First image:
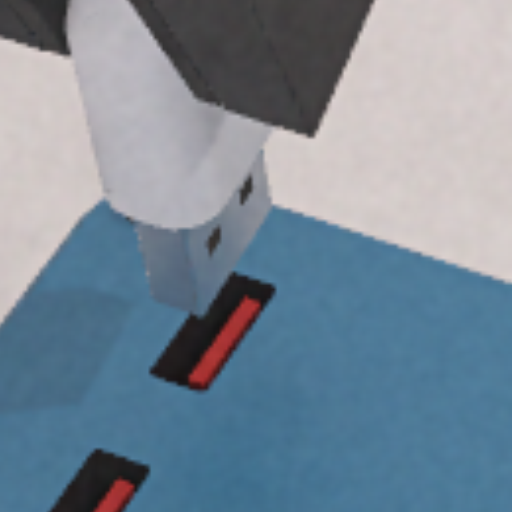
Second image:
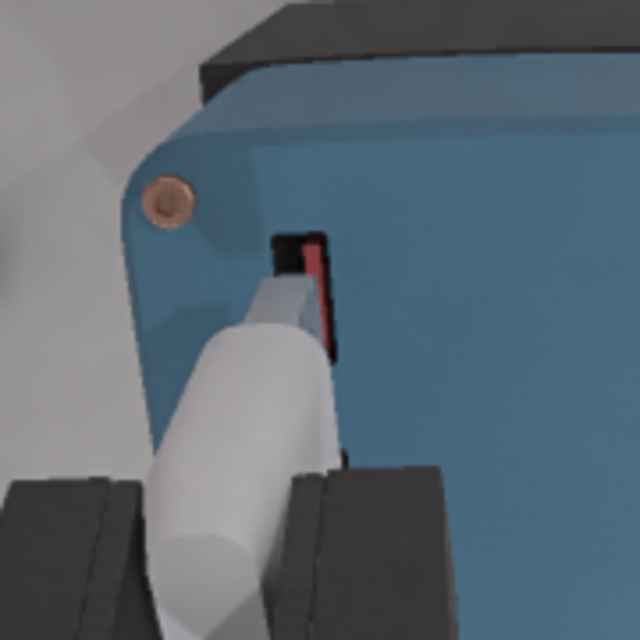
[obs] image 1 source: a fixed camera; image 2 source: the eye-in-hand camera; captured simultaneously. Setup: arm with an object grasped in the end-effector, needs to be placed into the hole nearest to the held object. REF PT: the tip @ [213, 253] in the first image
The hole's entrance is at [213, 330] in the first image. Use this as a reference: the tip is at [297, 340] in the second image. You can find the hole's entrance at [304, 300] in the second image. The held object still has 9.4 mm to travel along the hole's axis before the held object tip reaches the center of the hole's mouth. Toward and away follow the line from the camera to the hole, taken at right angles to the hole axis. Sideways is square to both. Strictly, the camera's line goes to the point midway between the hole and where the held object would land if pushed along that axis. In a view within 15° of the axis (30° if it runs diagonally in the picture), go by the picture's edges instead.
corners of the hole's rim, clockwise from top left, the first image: [222, 267], [279, 287], [204, 394], [146, 374]
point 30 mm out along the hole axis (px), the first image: [181, 49]
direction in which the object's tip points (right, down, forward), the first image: [0.03, 0.56, 0.82]
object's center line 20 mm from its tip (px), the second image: [253, 469]
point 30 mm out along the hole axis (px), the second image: [234, 444]
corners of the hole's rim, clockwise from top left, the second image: [269, 234], [327, 231], [339, 365], [283, 367]
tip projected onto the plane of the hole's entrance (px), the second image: [315, 303]
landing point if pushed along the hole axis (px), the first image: [222, 336]
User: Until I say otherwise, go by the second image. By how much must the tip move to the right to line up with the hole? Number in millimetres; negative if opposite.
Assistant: -1
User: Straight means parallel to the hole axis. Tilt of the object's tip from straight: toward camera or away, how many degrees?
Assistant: Toward, 5°
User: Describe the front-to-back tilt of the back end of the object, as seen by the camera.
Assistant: Leaning away from the camera
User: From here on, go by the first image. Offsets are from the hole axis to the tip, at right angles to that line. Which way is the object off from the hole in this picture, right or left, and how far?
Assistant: Right, 1 mm
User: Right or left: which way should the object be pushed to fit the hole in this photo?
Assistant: It should be pushed to the left.
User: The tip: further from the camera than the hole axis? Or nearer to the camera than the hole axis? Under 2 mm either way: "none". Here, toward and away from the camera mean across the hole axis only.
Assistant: none
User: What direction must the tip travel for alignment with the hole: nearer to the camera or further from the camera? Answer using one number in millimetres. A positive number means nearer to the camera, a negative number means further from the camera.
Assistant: -1
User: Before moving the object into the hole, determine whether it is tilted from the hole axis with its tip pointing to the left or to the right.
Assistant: right
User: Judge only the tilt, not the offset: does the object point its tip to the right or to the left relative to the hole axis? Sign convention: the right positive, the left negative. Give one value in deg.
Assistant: 3
